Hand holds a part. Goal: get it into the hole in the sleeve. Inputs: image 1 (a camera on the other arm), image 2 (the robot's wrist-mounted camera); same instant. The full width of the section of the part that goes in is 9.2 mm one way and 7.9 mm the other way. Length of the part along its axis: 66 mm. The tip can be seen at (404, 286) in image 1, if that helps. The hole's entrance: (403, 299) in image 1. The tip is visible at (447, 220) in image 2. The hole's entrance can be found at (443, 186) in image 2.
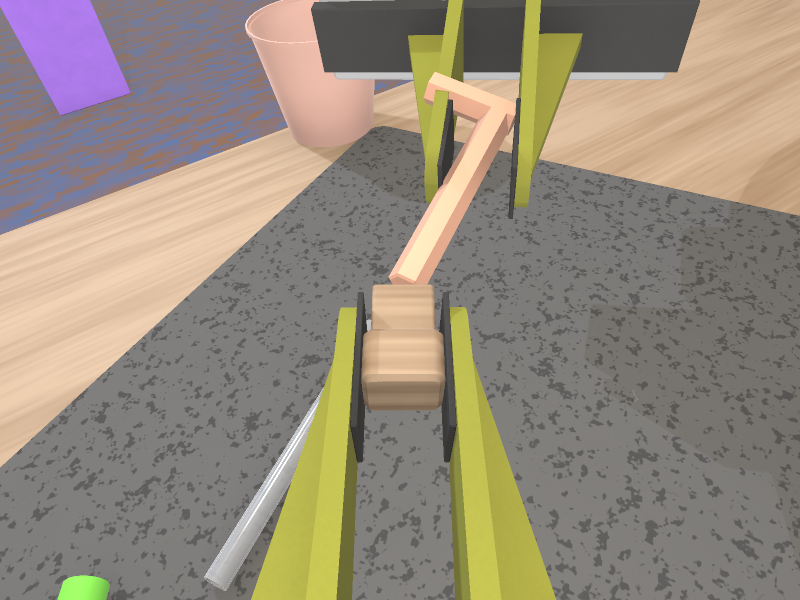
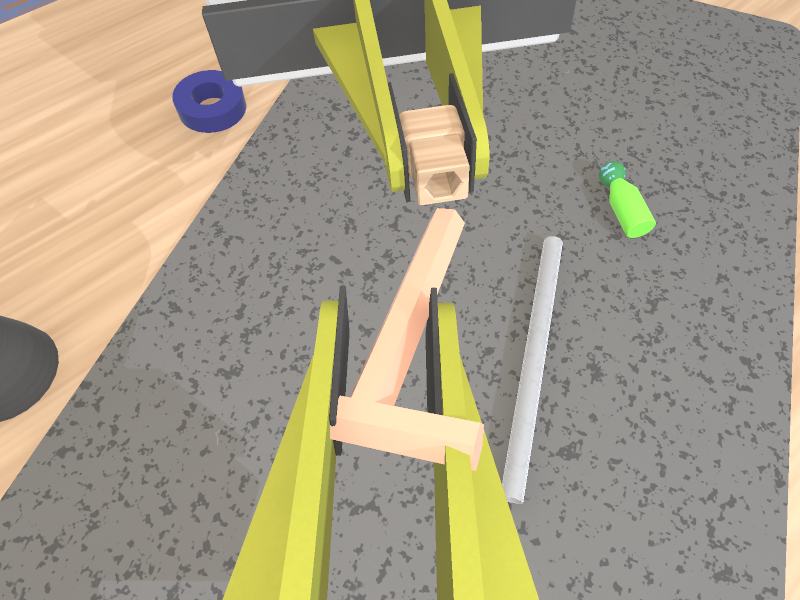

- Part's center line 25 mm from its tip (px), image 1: (446, 210)
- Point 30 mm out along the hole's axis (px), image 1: (403, 205)
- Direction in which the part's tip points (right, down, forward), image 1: [-0.44, 0.80, -0.41]
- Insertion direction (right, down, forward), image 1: [0.00, 0.81, -0.59]
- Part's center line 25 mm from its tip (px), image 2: (419, 286)
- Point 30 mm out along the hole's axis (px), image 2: (469, 276)
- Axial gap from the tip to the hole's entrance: 0.0074 m
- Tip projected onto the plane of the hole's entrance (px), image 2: (442, 200)
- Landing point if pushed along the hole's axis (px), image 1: (404, 312)
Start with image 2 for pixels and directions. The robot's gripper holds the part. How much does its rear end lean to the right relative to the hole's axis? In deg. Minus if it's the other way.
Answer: -24
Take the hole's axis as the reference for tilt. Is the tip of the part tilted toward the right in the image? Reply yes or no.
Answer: yes
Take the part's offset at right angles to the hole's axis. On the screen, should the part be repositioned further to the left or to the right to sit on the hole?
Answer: It should be repositioned further to the right.
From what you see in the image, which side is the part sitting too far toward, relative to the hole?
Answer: The left
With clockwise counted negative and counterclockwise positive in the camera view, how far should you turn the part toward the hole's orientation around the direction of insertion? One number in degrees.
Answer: -6°
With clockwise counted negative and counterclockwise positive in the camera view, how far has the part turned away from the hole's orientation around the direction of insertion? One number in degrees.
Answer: +6°
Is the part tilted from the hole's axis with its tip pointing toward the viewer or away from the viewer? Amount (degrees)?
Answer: 14 deg away
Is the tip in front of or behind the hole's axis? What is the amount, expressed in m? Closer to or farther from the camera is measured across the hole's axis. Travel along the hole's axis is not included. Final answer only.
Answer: 0.0047 m behind
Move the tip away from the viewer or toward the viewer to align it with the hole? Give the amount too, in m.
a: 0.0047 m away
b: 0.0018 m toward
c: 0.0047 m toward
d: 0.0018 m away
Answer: c
